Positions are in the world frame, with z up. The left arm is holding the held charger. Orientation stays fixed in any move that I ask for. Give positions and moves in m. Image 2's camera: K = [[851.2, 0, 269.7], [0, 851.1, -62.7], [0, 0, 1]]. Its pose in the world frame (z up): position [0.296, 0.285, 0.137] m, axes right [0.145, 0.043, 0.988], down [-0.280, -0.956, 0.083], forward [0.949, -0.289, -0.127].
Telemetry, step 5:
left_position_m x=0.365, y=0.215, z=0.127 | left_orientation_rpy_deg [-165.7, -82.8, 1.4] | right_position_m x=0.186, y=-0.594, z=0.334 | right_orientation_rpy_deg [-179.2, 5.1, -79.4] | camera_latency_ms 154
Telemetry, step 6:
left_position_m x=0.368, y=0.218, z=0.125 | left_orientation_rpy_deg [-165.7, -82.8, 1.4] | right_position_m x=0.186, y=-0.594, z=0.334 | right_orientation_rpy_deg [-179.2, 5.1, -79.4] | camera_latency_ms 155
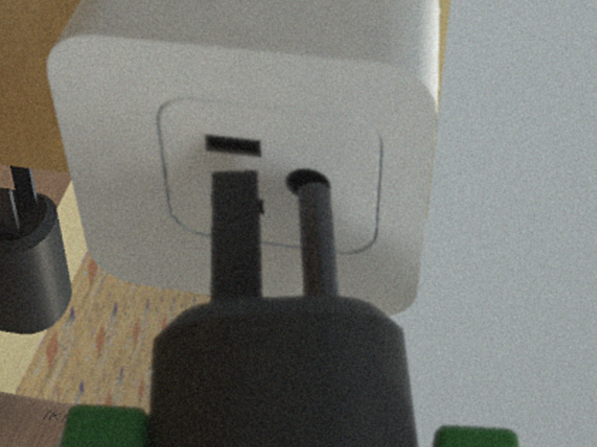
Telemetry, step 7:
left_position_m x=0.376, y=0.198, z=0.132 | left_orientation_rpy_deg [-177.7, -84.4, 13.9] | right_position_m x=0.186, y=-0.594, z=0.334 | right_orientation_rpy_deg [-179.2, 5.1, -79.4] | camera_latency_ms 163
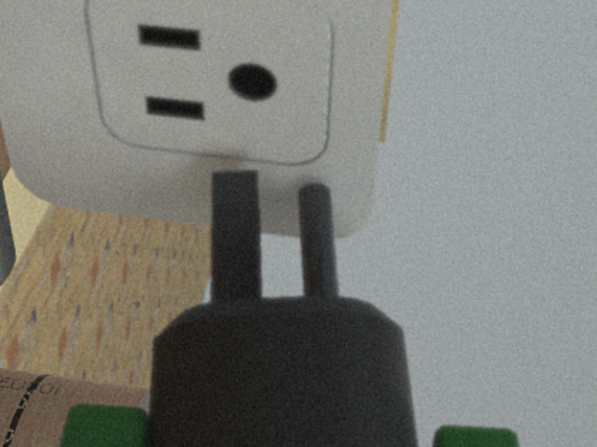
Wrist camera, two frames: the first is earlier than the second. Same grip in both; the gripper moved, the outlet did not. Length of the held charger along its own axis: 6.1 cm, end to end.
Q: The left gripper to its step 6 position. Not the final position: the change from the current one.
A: x=-0.008, y=0.020, z=-0.007
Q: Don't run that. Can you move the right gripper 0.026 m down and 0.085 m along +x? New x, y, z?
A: x=0.271, y=-0.594, z=0.308
